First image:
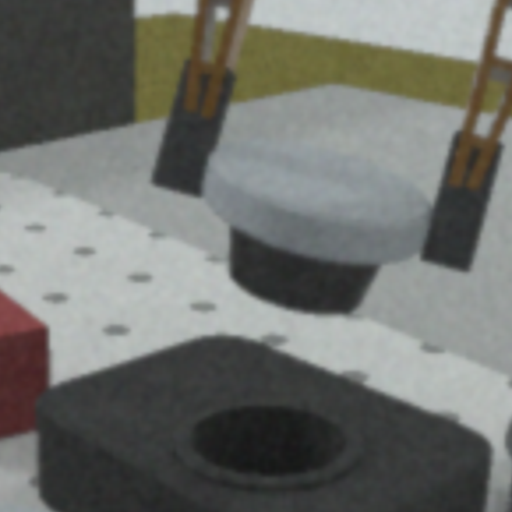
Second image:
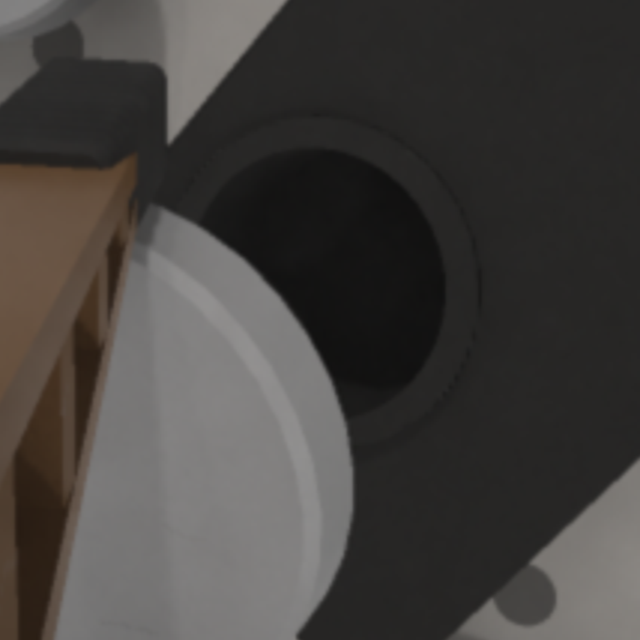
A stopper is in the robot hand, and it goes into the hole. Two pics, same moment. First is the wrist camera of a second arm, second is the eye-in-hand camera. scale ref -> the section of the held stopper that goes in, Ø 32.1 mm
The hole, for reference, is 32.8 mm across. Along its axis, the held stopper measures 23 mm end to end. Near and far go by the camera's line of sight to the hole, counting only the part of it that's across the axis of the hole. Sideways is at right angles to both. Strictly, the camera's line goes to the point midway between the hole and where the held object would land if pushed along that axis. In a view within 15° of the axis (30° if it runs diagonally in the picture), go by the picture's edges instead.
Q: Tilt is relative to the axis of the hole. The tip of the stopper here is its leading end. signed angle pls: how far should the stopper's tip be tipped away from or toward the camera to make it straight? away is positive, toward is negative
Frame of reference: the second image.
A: +6°

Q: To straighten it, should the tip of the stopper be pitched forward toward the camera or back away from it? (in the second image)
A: The tip should be pitched back away from the camera.

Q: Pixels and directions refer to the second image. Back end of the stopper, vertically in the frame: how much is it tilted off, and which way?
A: 10°, down

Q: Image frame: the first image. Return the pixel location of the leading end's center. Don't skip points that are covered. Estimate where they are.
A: (295, 284)

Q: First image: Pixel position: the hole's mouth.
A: (267, 438)

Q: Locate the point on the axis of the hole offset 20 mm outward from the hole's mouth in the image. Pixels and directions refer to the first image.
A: (271, 351)

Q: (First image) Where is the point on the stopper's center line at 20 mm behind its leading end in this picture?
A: (319, 192)

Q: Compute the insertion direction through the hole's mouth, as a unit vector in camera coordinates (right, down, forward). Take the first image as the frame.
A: [-0.02, 0.96, 0.29]

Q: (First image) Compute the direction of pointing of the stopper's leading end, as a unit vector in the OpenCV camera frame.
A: [-0.21, 0.92, 0.33]

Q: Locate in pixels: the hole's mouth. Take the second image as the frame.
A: (312, 285)

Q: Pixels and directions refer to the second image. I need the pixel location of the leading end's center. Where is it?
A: (189, 375)

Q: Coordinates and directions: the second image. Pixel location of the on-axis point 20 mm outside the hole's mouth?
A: (245, 309)

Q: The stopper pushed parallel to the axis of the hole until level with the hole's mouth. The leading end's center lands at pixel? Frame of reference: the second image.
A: (317, 320)

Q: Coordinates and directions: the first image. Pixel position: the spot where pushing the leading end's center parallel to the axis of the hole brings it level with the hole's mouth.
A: (287, 438)

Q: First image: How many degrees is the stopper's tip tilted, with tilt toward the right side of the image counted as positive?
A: -11°

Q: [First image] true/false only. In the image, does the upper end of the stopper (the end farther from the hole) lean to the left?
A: false

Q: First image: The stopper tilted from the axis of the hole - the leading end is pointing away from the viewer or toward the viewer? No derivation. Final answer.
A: Away

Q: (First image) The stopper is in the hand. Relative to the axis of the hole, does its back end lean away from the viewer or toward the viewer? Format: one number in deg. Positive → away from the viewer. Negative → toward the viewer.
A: -2
